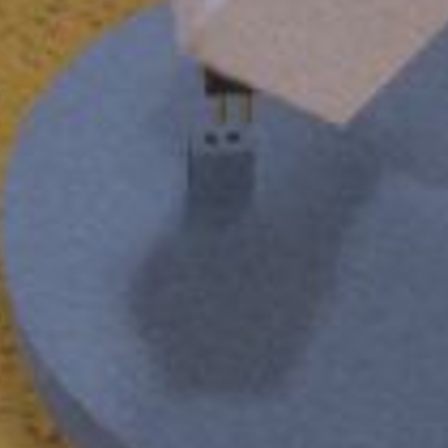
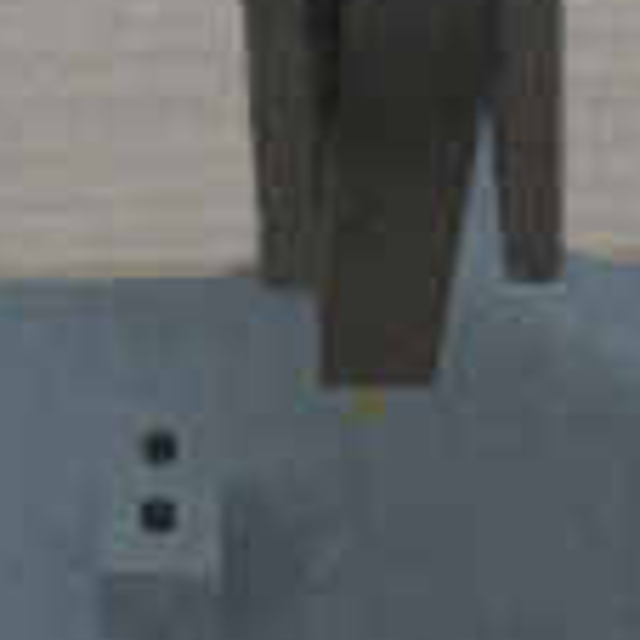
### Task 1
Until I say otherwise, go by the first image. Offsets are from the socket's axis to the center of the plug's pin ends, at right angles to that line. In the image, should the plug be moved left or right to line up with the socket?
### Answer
Left
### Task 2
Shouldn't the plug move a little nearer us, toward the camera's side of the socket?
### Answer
No
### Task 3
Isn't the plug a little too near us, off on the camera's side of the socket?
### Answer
Yes
